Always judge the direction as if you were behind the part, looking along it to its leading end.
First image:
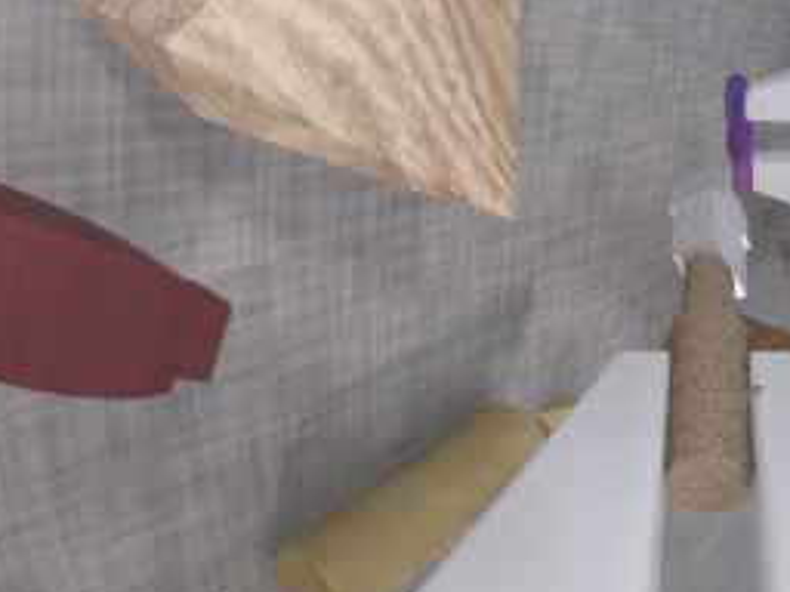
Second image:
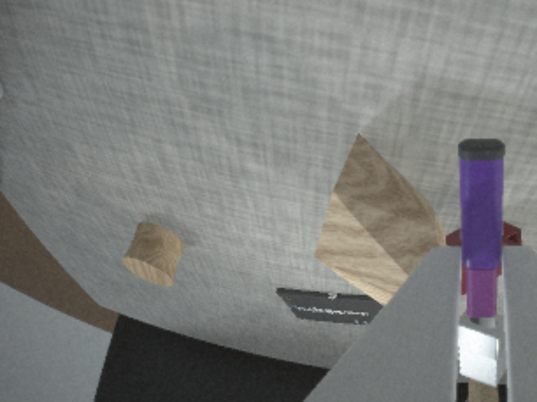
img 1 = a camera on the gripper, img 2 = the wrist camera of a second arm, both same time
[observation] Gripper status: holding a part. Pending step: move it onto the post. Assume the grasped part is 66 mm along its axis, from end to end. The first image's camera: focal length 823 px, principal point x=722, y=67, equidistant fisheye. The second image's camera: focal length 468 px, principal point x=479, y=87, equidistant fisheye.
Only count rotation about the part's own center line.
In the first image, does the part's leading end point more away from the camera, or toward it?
Away
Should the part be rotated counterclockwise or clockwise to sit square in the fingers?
Clockwise
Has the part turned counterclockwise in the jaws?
Yes
